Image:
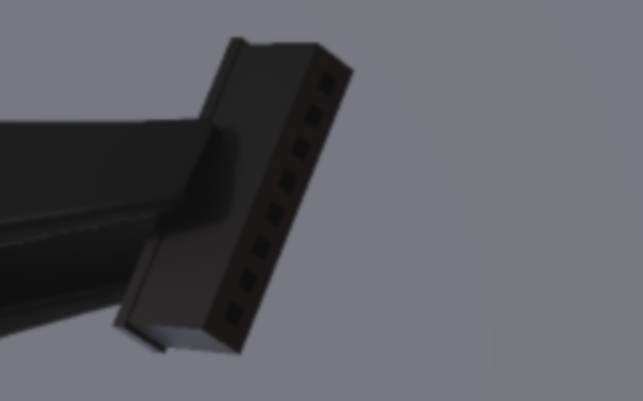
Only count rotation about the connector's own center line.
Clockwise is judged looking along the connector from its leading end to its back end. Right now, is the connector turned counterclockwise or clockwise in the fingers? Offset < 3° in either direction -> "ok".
Counterclockwise
